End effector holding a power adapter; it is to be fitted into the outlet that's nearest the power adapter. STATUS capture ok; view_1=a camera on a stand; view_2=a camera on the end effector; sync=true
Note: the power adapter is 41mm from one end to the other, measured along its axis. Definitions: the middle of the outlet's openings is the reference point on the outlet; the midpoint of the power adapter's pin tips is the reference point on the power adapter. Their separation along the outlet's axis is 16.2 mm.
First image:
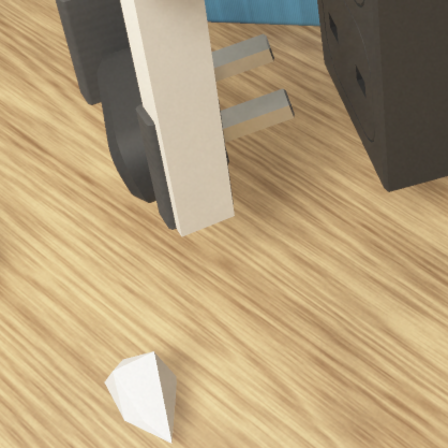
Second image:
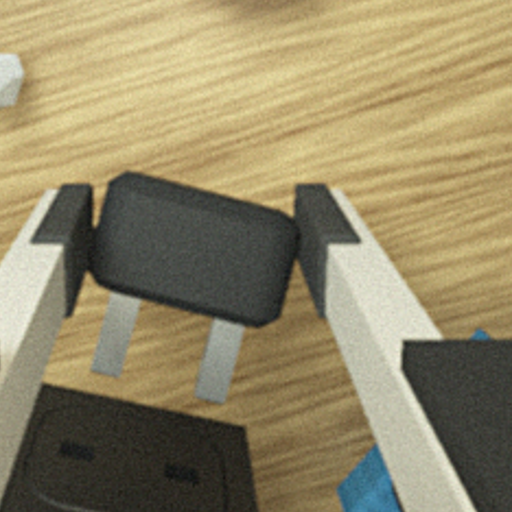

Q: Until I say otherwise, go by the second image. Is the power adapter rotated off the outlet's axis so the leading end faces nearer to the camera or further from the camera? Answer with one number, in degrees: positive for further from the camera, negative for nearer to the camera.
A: -9.1
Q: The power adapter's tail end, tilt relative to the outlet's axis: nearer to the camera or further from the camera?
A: further
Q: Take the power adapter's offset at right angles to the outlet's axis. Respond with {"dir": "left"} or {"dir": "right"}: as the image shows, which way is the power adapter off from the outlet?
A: {"dir": "right"}
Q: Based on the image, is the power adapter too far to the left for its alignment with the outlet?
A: No
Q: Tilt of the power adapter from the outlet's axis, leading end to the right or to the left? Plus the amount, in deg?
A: 1.3° left
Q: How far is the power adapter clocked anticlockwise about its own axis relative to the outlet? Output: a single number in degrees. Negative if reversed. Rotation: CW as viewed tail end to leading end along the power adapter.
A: 0.3
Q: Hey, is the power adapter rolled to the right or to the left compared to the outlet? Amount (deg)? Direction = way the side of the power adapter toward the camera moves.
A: 0.3° right
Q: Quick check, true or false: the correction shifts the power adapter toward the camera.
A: True
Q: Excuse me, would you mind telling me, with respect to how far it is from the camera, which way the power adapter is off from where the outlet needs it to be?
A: Too far from the camera
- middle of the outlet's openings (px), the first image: (346, 53)
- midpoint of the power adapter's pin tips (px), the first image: (280, 73)
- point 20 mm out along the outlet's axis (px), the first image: (265, 73)
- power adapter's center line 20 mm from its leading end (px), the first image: (200, 102)
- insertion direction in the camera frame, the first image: [0.94, -0.27, 0.19]
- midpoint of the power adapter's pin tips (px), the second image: (156, 385)
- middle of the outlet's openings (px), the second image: (129, 462)
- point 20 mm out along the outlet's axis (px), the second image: (150, 373)
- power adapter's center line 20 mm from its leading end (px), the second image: (181, 291)
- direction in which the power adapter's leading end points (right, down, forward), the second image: [-0.26, 0.97, -0.04]
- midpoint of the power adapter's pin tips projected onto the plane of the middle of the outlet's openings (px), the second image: (139, 456)
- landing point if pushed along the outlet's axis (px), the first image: (345, 58)
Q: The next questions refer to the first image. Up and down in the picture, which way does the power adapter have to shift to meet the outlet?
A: Up
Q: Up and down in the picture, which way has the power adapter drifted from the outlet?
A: Down
